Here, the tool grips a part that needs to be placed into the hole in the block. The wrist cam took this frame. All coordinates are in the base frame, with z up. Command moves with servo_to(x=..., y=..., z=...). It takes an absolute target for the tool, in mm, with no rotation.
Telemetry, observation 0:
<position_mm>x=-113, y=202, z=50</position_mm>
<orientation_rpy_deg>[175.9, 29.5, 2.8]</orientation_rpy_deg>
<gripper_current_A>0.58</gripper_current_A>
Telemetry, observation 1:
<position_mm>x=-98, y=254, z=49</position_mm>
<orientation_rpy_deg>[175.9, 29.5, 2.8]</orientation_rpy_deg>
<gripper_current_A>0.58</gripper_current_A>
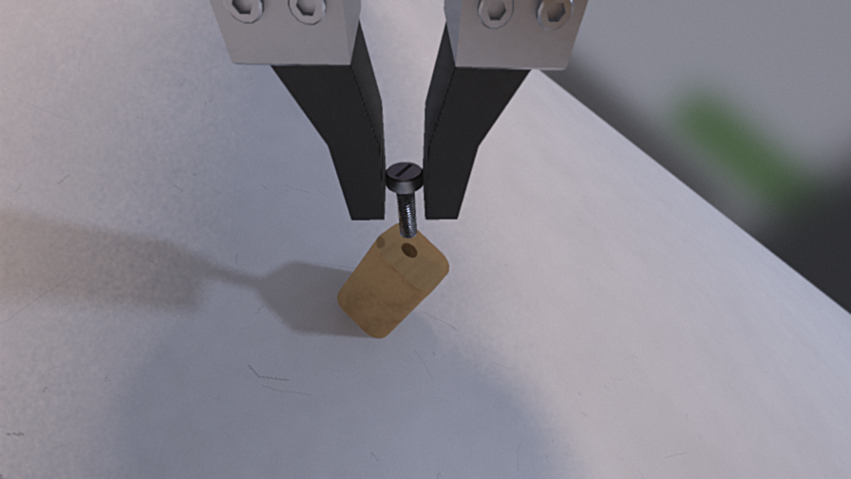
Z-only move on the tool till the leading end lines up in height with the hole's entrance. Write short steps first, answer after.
Now at x=-98, y=254, z=49
Move by x=0, y=0, z=-6
x: -98 + 0 = -98
y: 254 + 0 = 254
z: 49 - 6 = 43
Final answer: servo_to(x=-98, y=254, z=43)
